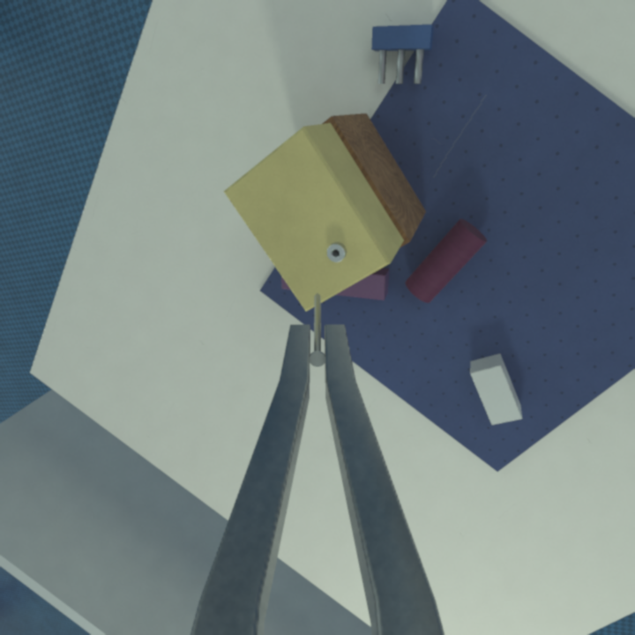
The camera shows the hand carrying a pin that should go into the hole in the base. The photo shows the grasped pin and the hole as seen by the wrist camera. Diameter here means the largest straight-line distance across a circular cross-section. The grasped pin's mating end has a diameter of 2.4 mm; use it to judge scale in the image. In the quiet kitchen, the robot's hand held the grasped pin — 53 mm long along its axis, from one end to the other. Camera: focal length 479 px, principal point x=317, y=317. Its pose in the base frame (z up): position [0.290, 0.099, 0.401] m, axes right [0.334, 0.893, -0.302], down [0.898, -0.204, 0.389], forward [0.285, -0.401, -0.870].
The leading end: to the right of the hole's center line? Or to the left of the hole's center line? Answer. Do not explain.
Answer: Right
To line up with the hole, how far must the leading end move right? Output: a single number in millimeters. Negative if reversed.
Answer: -5.7
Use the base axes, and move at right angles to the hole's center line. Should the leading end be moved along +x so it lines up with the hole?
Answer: No
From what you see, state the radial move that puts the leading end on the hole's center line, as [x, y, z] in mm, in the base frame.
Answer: [-4.6, -4.4, 0.0]
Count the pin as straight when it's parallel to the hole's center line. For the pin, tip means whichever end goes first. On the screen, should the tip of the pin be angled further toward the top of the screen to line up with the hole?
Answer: No
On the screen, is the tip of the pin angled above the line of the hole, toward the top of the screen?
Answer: Yes
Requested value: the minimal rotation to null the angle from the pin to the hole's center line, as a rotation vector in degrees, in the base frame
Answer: [16, -8, 0]
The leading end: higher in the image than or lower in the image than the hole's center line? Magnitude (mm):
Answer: 2.8 mm lower
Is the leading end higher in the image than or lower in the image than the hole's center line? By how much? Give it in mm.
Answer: 2.8 mm lower
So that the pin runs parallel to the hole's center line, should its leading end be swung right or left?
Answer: Right
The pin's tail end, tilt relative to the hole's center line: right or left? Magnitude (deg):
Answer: 18 degrees right
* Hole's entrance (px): x=335, y=253
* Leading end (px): x=317, y=293
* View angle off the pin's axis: 23 degrees
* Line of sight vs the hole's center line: 22 degrees
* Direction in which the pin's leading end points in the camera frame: [0.00, -0.43, 0.90]
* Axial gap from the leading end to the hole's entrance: 47.5 mm
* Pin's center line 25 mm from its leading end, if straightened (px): x=296, y=316
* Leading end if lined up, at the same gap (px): x=304, y=285
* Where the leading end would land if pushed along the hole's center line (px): x=346, y=259
